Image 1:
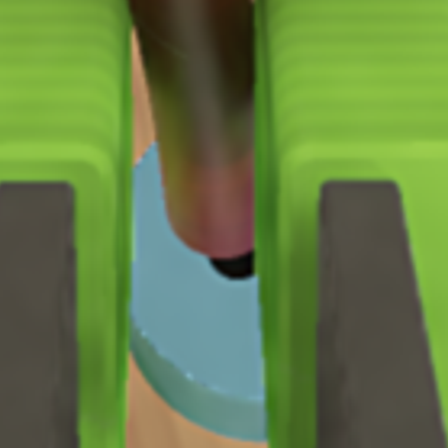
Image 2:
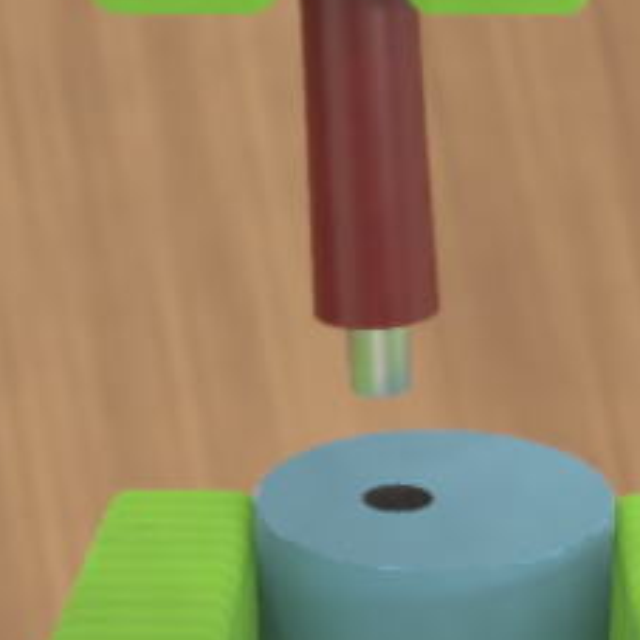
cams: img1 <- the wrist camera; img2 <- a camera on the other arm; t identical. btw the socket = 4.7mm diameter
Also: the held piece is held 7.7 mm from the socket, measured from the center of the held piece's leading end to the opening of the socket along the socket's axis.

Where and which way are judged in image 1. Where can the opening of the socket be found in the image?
(237, 249)
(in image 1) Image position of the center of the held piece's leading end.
(224, 222)
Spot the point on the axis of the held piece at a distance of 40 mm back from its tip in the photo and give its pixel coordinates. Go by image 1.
(195, 30)
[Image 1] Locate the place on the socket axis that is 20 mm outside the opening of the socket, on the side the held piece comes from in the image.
(243, 171)
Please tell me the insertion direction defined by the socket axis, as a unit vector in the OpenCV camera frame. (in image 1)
[0.00, 0.43, 0.90]
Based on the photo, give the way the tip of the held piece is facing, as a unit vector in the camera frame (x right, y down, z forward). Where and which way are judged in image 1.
[0.05, 0.43, 0.90]
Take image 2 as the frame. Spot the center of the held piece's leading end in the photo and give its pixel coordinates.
(381, 386)
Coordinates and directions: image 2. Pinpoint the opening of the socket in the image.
(397, 498)
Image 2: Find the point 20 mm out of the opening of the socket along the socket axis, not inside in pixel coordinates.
(398, 198)
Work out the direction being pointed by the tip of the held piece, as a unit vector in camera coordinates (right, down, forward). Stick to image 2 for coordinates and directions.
[0.05, 0.92, 0.38]
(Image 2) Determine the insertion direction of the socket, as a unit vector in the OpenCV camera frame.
[-0.01, 0.93, 0.38]
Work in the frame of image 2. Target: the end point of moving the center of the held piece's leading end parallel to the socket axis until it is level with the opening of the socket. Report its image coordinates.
(381, 498)
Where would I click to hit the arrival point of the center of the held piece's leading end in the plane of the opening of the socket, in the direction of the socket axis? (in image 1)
(223, 250)
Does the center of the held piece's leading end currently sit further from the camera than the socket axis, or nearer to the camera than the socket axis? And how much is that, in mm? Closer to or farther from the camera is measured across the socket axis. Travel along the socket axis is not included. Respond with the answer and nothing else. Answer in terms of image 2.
nearer, 0.1 mm
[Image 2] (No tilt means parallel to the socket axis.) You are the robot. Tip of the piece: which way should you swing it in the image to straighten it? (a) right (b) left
b
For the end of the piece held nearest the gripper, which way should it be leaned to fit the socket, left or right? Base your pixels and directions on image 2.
right
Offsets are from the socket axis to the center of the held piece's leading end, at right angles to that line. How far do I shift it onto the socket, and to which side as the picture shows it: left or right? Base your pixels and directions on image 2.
1.1 mm to the right
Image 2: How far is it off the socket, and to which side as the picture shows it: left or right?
1.1 mm to the left
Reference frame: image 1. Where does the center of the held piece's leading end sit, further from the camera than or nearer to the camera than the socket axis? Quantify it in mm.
nearer, 0.1 mm
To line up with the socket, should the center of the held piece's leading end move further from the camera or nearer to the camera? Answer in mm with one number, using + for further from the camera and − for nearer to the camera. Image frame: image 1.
0.1
